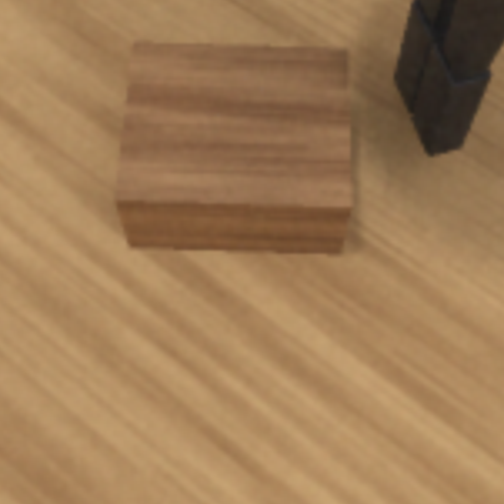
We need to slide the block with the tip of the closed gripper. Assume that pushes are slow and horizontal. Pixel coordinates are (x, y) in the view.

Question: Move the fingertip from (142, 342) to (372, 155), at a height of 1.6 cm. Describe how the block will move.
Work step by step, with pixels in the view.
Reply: In the view, it goes mostly right.
The center of mass is at (237, 149). Projected to the push's height, it's at (237, 137).
The push's line passes below the center of mass.
Pushing right, below the center of mass, turns it counterclockwise.
Answer: It slides, and turns counterclockwise by about 35° (seen from above).
